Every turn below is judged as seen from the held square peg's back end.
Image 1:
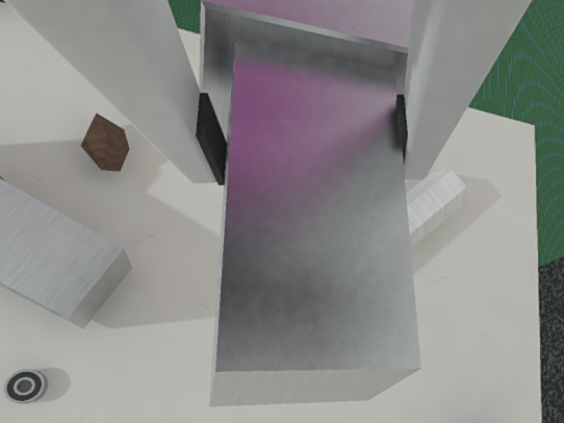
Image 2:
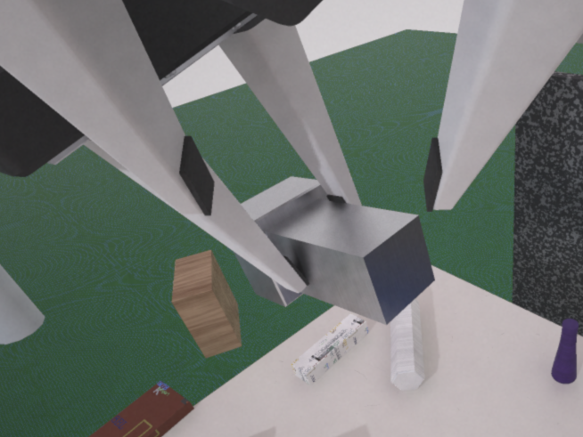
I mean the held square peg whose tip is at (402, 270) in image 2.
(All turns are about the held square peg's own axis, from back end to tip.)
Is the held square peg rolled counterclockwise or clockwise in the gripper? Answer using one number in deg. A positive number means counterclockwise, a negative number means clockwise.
15
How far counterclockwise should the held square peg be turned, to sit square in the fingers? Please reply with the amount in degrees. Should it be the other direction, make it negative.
-15
